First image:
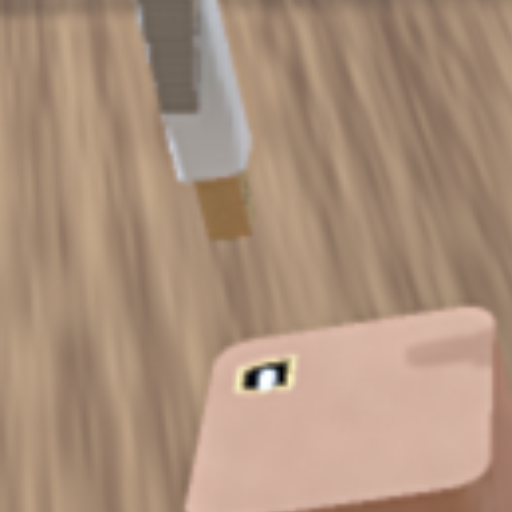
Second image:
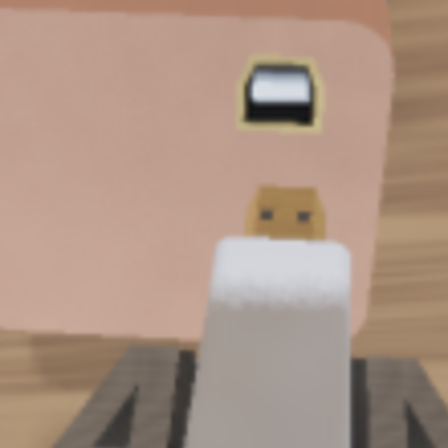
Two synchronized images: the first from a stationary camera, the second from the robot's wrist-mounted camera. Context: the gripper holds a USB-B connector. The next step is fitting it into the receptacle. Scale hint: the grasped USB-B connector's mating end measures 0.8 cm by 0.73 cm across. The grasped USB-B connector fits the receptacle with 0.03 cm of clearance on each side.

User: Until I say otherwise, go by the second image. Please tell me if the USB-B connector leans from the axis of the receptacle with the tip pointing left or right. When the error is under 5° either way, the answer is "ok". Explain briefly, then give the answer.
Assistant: Tip at (285, 216)
30 mm back along its center line: (270, 415)
If it were straight, that would be at (275, 415)
The difference has a component of 4.3 px left
At about 12.33 px/mm, that's 4.3 / 12.33 = 0.3 mm
Its rear end leans asin(0.3 / 30) = 1° that way, so its tip points right
Answer: ok

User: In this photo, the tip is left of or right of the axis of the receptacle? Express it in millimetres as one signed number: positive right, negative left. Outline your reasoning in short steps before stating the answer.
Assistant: Tip at (285, 216), receptacle at (279, 94)
Gap along the axis ≈ 26.5 mm
Pushed straight in, it lands at (292, 96)
Its miss has a component of 12.5 px right
Scale that way ≈ 8.44 px/mm
Offset = 12.5 / 8.44 = 1.5 mm
Answer: 1.5
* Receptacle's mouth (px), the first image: (265, 376)
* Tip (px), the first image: (232, 228)
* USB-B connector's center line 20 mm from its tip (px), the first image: (204, 118)
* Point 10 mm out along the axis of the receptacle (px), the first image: (252, 322)
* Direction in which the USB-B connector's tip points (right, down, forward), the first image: [0.21, 0.91, 0.37]
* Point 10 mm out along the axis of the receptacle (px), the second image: (277, 135)
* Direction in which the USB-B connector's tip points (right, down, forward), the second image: [0.10, -0.64, 0.77]
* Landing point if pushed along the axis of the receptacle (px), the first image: (267, 371)

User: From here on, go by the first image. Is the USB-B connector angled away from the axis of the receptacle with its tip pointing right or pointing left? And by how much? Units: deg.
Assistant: 0°
